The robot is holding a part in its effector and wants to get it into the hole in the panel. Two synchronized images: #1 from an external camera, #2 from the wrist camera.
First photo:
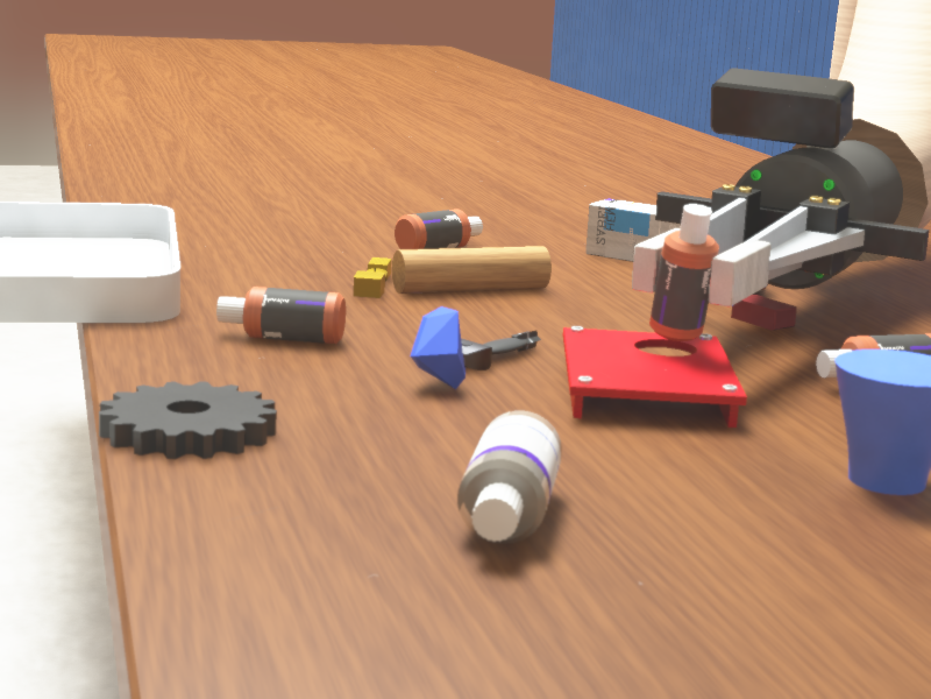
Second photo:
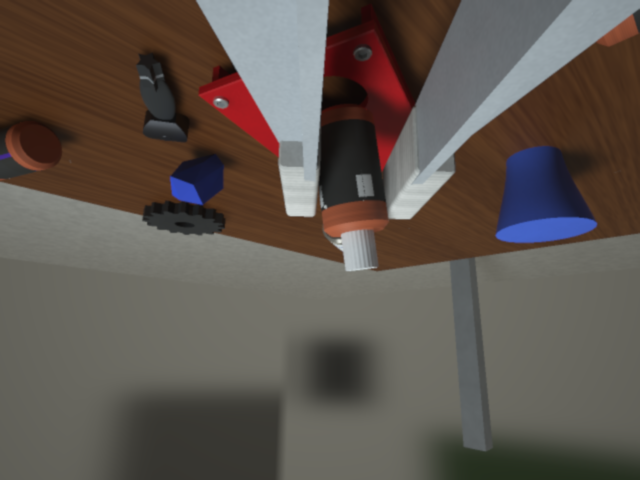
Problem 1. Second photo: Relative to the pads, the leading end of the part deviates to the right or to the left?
left
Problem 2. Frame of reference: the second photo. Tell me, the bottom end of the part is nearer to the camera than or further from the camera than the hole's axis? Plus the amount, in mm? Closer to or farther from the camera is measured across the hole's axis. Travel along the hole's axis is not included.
0.9 mm nearer
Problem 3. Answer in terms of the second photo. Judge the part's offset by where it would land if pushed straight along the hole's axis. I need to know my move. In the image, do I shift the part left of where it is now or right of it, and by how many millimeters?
Left of it, 3.1 mm
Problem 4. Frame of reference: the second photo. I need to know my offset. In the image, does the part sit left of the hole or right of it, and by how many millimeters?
Right of it, 3.1 mm
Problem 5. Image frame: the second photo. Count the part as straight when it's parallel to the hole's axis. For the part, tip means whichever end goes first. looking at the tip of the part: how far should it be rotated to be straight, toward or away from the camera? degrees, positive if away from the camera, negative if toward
+8.7°
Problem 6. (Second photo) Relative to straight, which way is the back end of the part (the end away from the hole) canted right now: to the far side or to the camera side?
Far side
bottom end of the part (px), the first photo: (675, 331)
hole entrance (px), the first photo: (665, 347)
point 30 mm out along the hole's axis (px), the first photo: (672, 273)
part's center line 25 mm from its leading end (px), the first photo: (685, 274)
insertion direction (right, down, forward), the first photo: [-0.05, 0.96, 0.27]
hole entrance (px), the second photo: (331, 100)
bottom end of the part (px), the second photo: (341, 116)
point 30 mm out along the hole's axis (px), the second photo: (331, 180)
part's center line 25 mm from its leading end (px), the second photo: (350, 187)
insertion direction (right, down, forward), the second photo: [0.02, -0.96, 0.26]
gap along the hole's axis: 6.8 mm
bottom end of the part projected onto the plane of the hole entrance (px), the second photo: (341, 99)
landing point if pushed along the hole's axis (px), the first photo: (673, 348)
